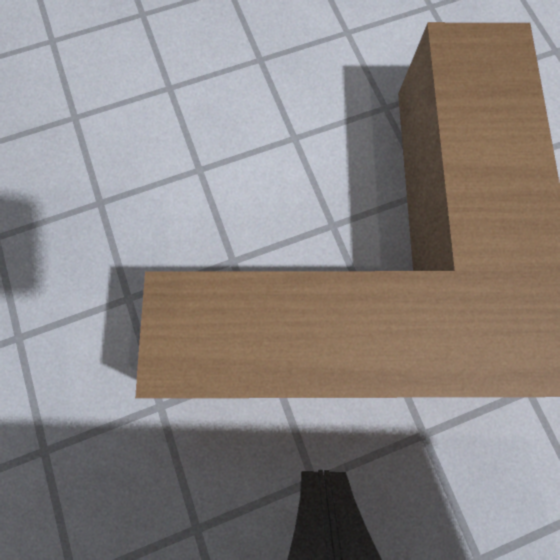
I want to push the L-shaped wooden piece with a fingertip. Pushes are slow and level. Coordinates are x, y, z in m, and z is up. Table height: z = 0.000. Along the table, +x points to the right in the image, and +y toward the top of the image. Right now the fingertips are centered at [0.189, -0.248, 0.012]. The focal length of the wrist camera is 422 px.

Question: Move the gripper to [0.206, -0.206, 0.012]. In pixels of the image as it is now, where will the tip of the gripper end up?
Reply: [387, 300]

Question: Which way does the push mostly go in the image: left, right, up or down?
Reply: up

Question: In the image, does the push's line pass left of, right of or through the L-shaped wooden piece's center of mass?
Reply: Through it

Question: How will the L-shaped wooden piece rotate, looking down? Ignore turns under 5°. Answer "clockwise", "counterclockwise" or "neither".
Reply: neither
